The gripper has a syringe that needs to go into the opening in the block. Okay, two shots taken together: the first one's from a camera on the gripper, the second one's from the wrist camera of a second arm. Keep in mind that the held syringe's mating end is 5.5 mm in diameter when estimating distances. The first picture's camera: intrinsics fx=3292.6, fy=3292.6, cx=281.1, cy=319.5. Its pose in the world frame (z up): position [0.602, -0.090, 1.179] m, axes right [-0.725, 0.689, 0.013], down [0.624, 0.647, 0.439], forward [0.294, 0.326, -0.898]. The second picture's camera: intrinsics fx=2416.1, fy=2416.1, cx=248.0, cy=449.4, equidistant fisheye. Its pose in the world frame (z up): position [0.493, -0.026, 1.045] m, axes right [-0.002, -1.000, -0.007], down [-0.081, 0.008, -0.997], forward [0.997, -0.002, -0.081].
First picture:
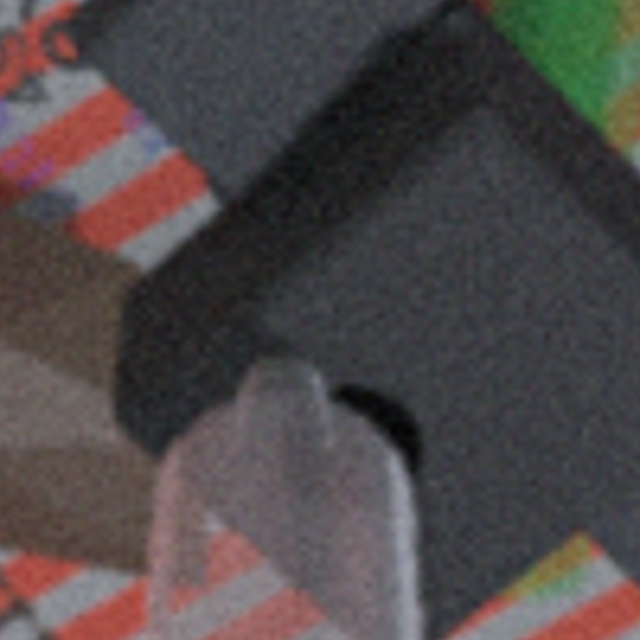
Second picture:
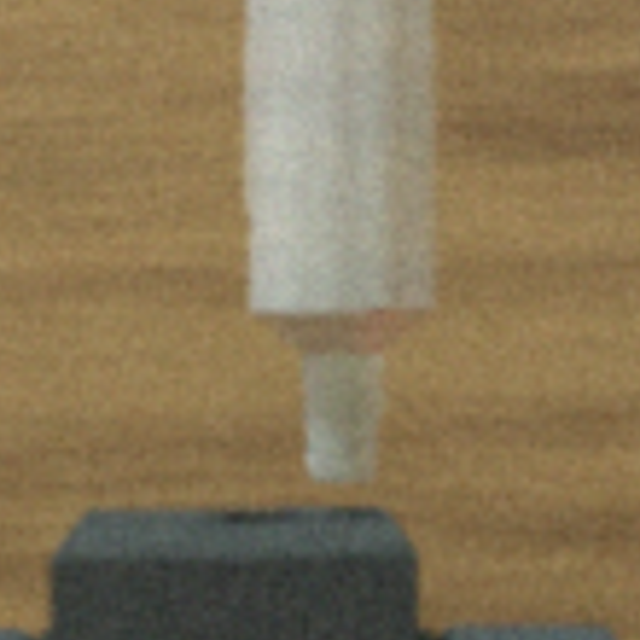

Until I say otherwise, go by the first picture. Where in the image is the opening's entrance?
(350, 450)
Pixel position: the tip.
(282, 395)
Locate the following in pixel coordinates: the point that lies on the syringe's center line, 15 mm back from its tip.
(282, 545)
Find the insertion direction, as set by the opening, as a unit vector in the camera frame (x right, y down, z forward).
[0.00, -0.45, 0.89]
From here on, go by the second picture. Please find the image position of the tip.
(343, 479)
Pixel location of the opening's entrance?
(256, 517)
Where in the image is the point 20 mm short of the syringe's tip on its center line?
(341, 179)
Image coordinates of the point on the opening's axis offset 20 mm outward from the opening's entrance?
(254, 218)
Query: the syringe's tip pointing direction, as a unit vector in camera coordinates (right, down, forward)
[0.01, 1.00, 0.06]
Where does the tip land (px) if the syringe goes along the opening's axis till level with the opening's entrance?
(343, 517)
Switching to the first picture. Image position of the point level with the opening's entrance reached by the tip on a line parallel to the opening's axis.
(282, 372)
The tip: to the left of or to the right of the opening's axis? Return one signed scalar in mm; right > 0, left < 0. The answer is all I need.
-3.5
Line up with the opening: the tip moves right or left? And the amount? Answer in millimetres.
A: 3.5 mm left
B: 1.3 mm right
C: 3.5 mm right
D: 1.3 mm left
C
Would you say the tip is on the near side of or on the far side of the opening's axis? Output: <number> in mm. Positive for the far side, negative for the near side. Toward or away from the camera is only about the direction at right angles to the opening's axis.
-4.7
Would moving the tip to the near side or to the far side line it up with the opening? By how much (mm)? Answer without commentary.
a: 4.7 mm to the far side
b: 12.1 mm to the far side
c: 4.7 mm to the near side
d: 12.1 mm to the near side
a
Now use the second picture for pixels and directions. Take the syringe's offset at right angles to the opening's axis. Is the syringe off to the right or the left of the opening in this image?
The right
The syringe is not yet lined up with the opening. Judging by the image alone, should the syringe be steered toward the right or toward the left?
Toward the left
